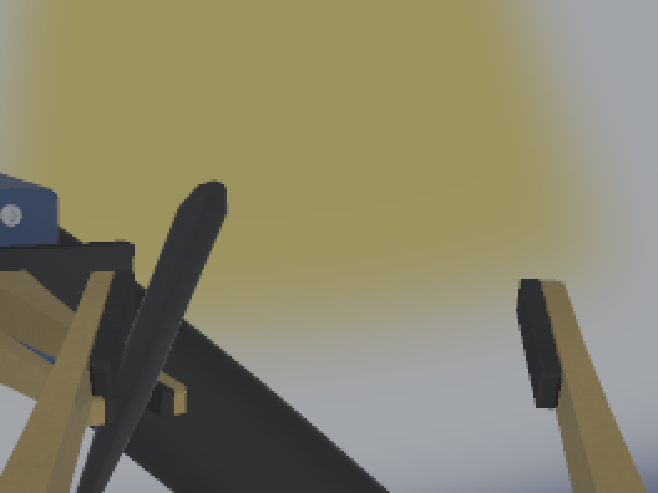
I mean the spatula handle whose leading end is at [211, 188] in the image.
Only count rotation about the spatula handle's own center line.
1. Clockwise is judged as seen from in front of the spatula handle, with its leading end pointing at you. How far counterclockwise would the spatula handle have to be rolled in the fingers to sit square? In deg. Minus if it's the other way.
-17.5
